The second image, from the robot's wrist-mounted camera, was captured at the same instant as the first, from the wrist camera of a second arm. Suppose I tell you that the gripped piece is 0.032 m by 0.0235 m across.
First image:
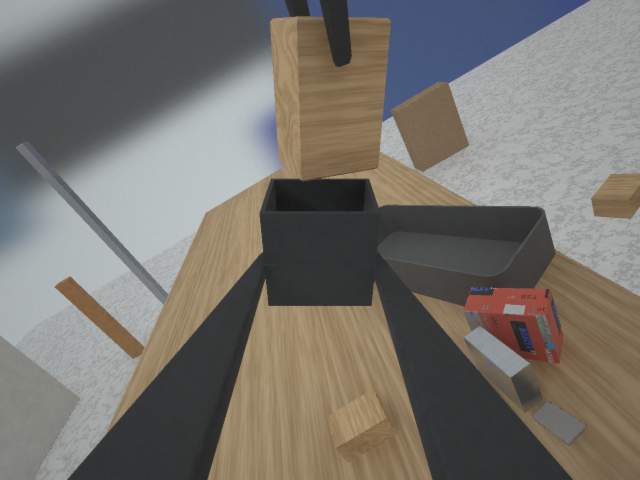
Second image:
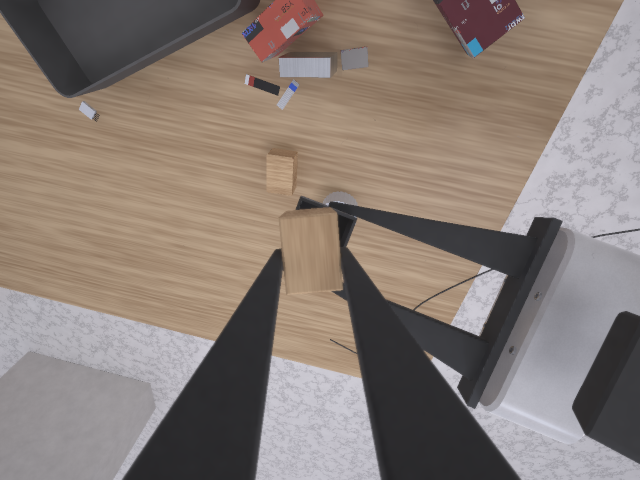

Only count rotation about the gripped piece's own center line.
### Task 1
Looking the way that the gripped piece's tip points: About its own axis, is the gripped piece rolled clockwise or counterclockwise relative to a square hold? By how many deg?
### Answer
counterclockwise, 3 deg
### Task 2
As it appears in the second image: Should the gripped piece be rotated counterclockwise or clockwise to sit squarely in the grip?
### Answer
clockwise
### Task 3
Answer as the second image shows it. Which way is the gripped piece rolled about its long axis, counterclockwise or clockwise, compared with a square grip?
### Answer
counterclockwise
